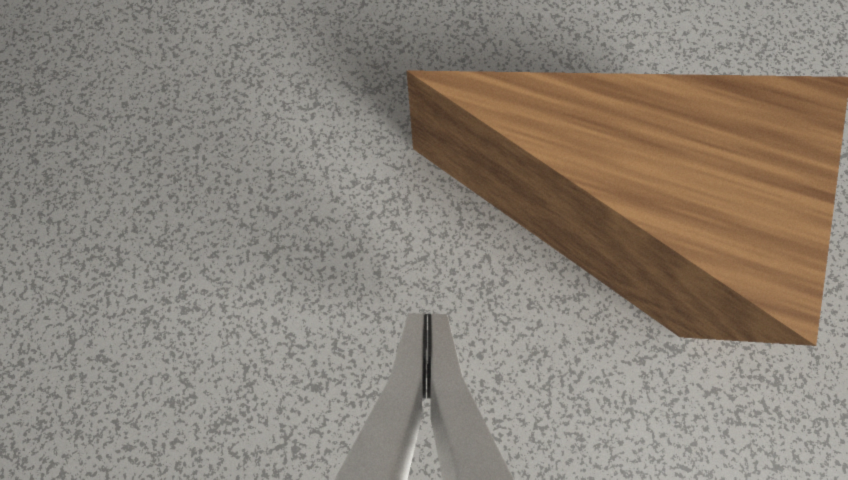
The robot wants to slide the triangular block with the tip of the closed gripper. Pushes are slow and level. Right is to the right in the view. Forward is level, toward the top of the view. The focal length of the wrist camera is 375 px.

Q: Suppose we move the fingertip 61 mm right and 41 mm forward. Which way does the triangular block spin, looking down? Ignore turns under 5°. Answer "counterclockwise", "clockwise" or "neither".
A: neither

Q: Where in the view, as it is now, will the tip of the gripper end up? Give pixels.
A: [632, 189]

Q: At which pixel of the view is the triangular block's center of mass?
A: [633, 187]

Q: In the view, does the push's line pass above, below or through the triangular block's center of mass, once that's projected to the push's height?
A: Through it
